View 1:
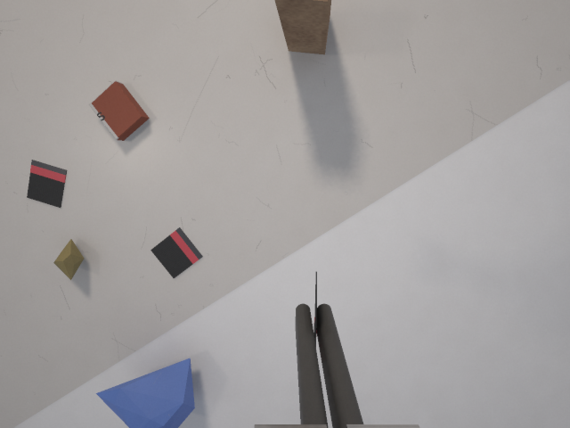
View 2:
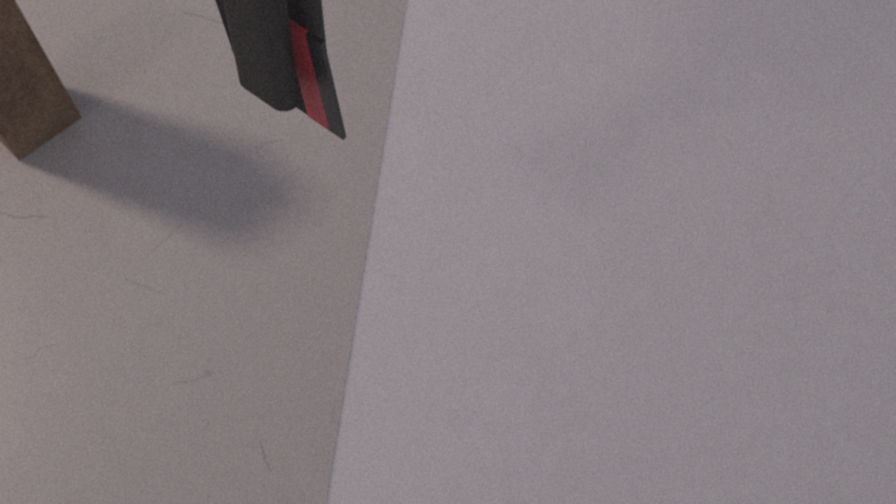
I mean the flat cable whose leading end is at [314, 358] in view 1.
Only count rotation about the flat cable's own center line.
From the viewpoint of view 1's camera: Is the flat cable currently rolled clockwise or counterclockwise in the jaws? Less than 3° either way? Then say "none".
Clockwise
